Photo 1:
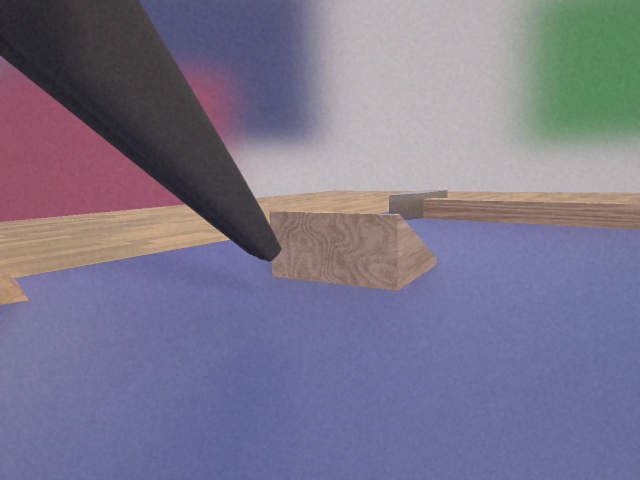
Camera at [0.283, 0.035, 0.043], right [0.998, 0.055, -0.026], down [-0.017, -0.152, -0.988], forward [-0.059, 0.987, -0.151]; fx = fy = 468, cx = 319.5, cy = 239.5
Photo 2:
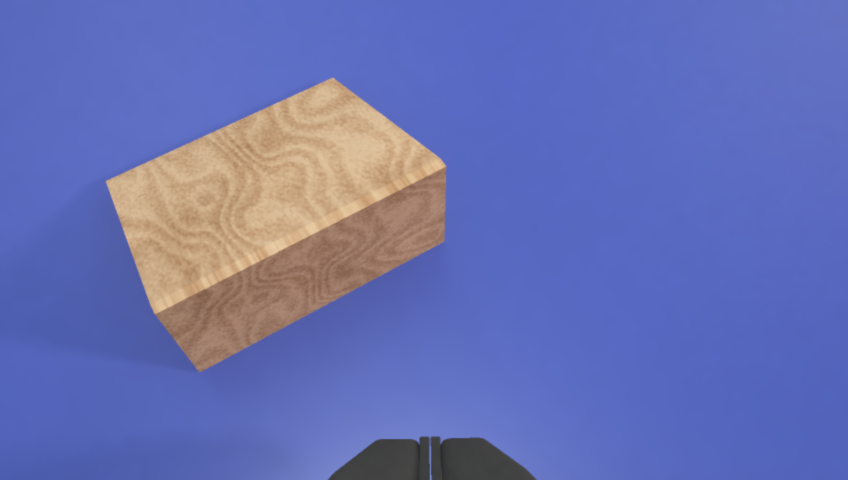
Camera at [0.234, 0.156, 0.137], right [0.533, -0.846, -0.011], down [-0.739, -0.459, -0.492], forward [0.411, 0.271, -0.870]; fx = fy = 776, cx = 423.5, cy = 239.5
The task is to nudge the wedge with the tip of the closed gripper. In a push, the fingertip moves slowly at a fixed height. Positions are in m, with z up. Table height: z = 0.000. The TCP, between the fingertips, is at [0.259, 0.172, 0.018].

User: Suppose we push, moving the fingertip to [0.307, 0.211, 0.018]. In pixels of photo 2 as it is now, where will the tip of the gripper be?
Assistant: [388, 132]

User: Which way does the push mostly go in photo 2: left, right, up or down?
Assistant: up

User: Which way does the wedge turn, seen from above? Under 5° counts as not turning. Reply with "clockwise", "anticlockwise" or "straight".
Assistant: anticlockwise

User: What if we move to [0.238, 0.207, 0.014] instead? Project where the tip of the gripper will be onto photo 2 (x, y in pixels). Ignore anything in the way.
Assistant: [171, 456]
